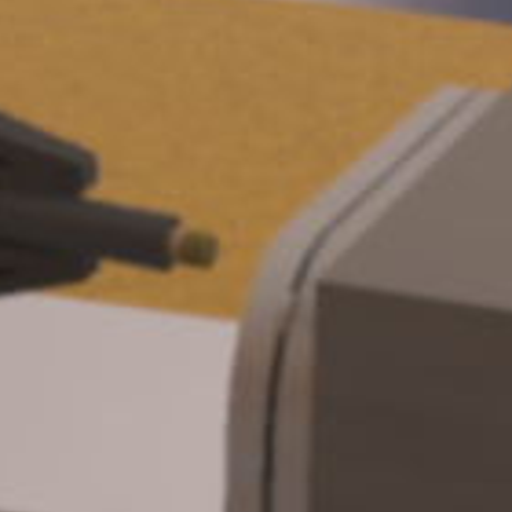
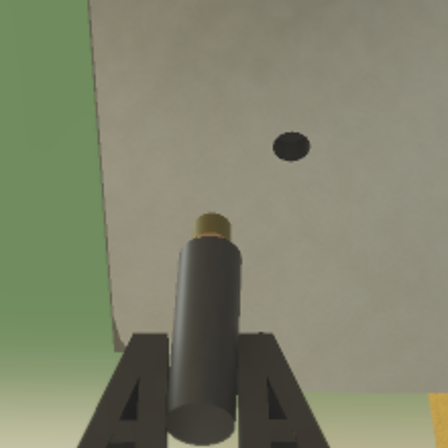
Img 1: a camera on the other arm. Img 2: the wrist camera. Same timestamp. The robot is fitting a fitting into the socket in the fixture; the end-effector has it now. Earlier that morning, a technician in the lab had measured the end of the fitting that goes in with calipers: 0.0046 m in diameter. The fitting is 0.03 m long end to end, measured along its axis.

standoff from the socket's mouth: 18.7 mm
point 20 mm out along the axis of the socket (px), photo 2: (296, 250)
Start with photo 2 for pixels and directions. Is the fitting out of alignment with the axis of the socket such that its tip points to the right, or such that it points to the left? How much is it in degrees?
2° right
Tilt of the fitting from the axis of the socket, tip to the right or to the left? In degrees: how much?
2° right
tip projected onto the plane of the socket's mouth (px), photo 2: (214, 130)
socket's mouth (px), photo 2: (291, 146)
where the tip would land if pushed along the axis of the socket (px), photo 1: (356, 274)
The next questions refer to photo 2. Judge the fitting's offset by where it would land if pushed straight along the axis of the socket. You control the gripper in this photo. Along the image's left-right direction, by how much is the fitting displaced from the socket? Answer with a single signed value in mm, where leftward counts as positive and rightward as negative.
+10.1 mm
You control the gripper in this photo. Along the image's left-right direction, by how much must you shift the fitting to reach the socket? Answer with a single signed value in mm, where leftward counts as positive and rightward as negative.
-10.1 mm
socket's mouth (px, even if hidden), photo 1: (359, 345)
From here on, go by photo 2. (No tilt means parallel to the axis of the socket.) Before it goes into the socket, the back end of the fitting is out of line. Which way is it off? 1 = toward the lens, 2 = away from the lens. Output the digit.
2
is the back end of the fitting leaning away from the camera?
yes
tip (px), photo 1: (211, 252)
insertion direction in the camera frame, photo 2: [0.00, -0.71, 0.70]
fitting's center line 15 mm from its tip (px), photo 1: (99, 229)
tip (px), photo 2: (212, 226)
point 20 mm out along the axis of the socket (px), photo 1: (207, 321)
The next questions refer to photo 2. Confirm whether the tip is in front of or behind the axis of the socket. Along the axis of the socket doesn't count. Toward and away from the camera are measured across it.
in front
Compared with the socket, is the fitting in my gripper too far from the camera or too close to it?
It's too close to the camera.
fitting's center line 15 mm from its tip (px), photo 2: (206, 319)
